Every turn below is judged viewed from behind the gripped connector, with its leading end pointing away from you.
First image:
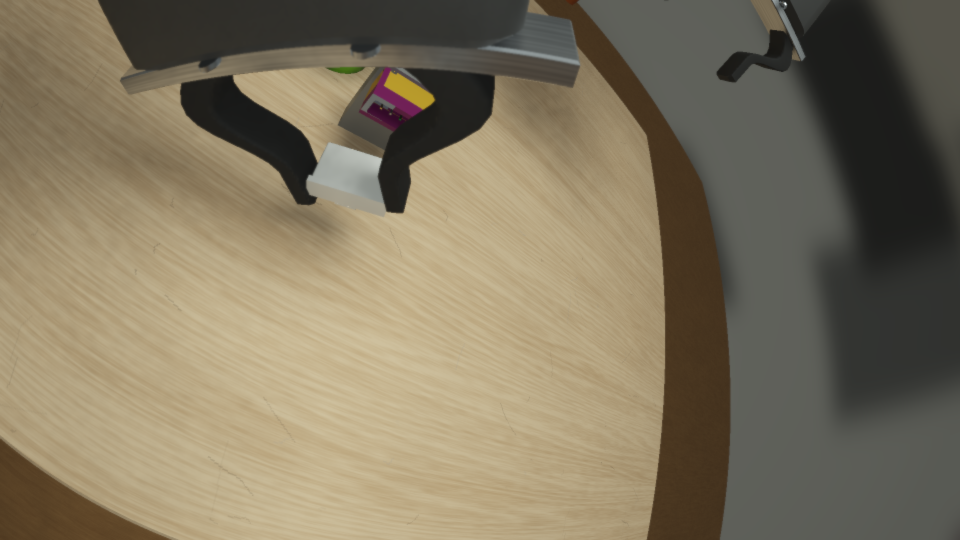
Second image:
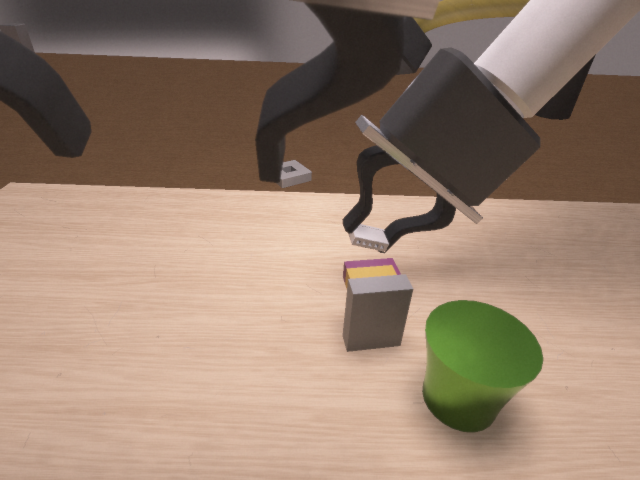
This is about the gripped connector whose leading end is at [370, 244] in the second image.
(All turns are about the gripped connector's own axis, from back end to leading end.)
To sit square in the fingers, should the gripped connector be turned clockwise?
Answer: no
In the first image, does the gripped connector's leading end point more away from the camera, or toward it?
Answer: away
